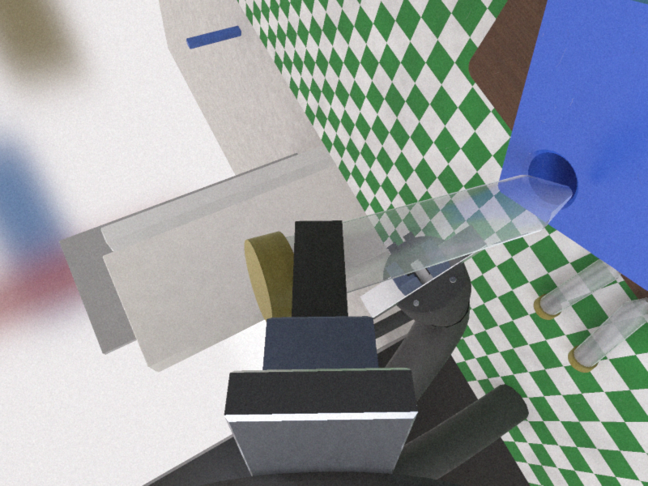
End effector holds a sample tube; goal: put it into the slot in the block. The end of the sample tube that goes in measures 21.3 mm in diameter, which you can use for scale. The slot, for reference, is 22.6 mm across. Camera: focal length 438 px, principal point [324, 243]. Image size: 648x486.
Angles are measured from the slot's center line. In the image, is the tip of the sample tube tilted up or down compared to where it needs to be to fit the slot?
down
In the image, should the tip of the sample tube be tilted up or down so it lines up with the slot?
up
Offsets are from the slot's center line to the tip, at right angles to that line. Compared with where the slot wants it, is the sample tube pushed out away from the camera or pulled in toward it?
Pulled in
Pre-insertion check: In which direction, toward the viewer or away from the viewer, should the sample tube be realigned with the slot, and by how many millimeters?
Away from the viewer, 12.2 mm
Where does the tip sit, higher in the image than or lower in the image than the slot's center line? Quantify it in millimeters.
Lower, 7.2 mm
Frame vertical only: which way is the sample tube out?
Toward the bottom
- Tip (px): [565, 192]
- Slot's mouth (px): [548, 180]
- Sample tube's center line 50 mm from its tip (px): [456, 224]
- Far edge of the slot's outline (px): [529, 190]
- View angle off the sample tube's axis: 42°
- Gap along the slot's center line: 8.5 mm
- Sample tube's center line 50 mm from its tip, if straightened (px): [463, 245]
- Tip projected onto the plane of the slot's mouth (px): [581, 184]
